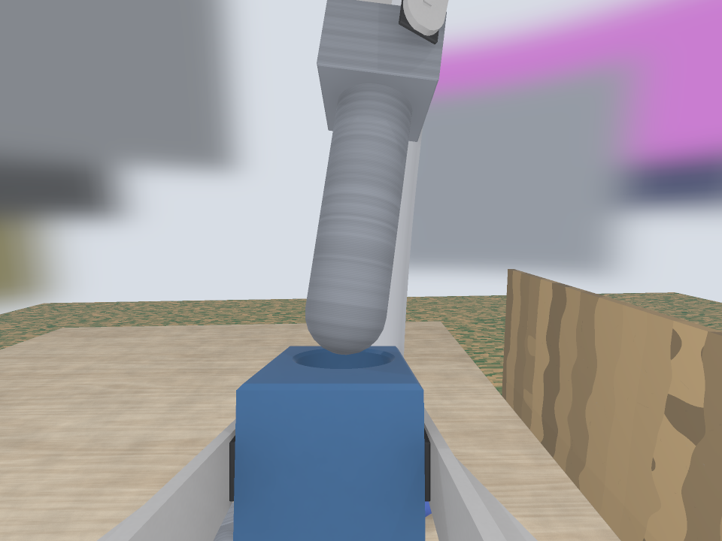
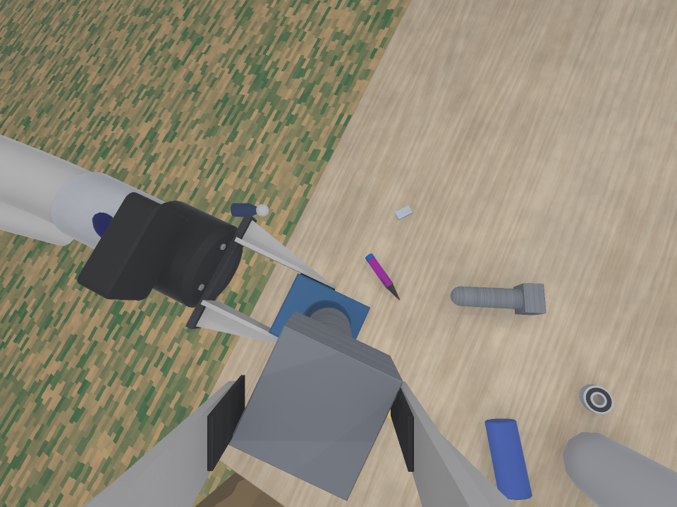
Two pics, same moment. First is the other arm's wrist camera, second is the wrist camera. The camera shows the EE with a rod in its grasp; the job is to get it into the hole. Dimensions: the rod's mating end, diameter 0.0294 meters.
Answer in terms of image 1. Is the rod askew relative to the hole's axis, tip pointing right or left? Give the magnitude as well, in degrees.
left, 8.0°

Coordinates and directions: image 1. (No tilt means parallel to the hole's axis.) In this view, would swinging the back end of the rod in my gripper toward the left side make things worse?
No

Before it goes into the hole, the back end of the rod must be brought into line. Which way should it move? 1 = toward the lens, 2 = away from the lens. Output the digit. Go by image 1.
1

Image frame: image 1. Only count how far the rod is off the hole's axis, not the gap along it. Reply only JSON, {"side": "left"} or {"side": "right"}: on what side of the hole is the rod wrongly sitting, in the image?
{"side": "left"}

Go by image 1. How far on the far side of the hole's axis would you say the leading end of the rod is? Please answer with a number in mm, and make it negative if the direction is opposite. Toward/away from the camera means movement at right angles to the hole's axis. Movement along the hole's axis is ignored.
+2

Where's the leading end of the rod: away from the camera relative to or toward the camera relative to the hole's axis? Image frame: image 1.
away
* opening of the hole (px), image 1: (344, 356)
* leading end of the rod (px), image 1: (340, 353)
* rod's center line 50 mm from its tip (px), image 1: (359, 218)
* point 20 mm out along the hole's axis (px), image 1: (344, 299)
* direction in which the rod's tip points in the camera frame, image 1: [-0.13, 0.98, -0.12]
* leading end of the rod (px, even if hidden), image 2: (329, 325)
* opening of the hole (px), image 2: (325, 325)
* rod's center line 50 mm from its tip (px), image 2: (325, 346)
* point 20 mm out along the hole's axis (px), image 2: (324, 328)
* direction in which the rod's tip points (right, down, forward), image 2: [0.00, 0.00, 1.00]
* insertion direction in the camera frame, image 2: [0.01, 0.15, 0.99]
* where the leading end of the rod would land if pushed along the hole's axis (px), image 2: (329, 325)
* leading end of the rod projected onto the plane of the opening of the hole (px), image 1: (340, 355)
